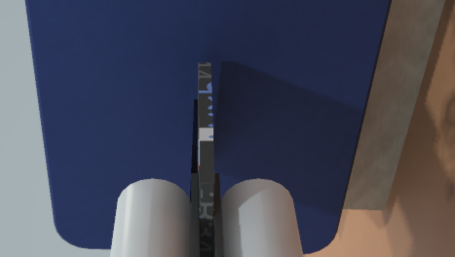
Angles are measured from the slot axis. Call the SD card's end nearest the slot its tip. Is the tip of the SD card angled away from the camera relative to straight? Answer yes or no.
no
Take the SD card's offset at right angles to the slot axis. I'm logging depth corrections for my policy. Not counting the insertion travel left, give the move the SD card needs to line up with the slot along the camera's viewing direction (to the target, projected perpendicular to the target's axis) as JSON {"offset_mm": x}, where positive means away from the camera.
{"offset_mm": 9.3}
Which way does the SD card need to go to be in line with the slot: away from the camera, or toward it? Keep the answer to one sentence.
It needs to go away from the camera.
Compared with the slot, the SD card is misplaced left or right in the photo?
Right
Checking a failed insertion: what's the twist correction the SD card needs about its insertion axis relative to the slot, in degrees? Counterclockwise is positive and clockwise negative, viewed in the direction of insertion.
-2°
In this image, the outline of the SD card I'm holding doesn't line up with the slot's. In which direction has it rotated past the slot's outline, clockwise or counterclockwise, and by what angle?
Counterclockwise, 2°.
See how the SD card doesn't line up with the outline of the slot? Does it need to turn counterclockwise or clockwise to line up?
clockwise
